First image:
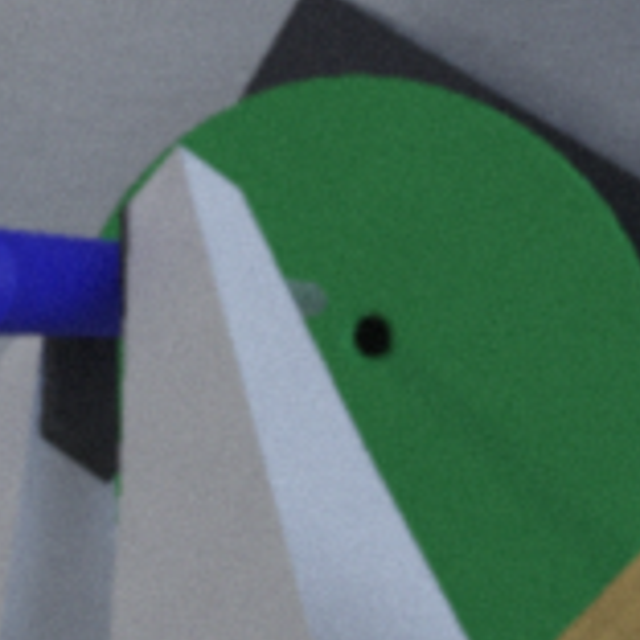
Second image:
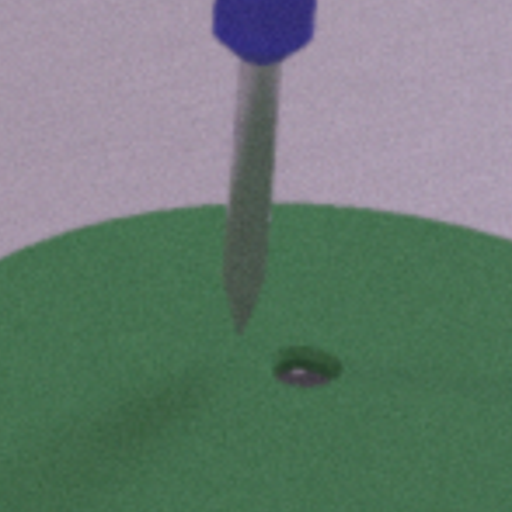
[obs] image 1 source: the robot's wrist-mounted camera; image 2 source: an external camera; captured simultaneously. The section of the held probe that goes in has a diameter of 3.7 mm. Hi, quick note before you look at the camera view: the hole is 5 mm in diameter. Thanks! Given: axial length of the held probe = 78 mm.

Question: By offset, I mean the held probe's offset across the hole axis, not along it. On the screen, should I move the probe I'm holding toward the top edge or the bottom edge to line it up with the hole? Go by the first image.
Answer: bottom
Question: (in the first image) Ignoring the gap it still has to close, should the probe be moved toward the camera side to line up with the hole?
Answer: Yes
